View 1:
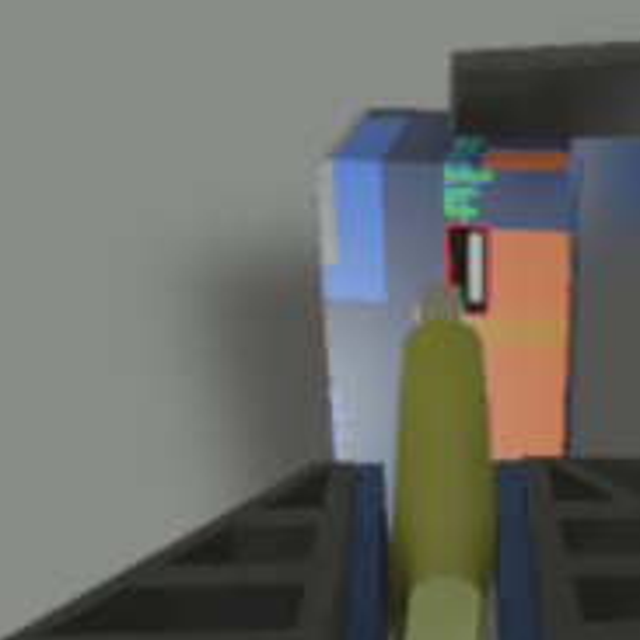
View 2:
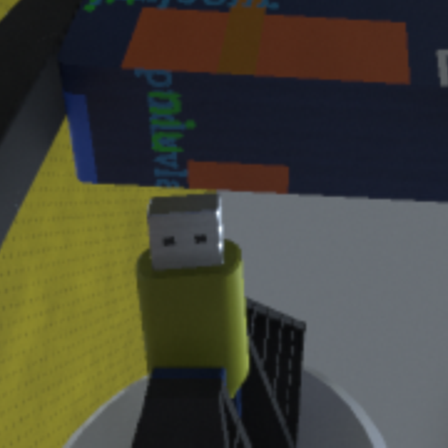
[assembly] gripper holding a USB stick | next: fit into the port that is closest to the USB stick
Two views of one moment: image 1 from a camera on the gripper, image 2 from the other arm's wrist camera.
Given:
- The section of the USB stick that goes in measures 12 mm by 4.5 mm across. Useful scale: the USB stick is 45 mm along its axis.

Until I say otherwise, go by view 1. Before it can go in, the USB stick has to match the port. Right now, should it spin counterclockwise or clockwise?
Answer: counterclockwise
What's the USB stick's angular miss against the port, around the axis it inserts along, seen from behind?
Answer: 6 degrees clockwise
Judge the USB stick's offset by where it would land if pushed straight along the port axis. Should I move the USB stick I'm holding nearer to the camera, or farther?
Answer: I should move it farther.
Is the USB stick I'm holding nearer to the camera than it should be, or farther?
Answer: It's nearer than it should be.
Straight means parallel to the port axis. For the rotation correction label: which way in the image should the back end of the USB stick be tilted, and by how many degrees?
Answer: Left, 11°
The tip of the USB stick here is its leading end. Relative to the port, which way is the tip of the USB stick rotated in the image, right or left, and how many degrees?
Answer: Left, 11 degrees
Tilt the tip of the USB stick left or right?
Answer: Right
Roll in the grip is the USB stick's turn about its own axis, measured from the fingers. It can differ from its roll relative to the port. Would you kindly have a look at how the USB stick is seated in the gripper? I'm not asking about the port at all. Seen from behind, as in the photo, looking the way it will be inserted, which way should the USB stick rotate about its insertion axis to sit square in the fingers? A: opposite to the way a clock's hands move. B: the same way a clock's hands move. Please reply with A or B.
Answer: A
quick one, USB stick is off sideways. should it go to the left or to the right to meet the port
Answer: to the right
